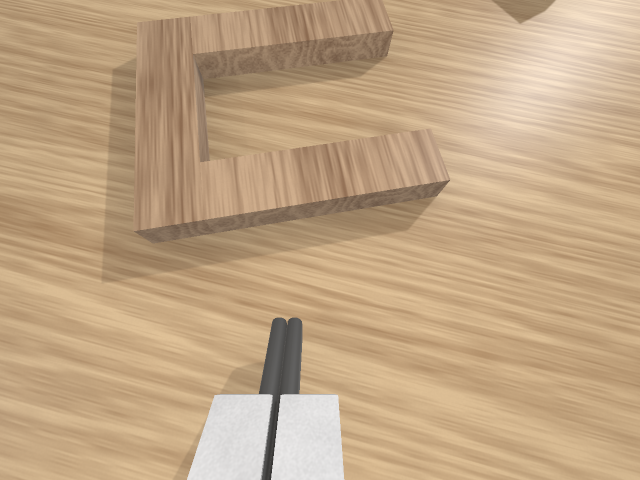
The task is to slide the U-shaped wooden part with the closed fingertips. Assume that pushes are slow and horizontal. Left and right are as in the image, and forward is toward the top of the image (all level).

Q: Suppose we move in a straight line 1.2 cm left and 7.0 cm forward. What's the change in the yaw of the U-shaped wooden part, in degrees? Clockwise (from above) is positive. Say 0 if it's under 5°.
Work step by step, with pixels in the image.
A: The push goes from (287, 329) to (266, 168).
In the image, it goes mostly up.
The center of mass is at (259, 108). Projected to the push's height, it's at (258, 103).
The push's line passes through the center of mass.
Pushing up, through the center of mass, slides it with almost no turn.
Answer: 0

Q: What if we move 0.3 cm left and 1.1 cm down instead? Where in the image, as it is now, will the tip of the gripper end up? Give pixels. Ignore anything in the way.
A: (281, 330)

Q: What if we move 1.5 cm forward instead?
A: (289, 290)

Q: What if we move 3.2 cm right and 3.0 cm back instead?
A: (376, 418)
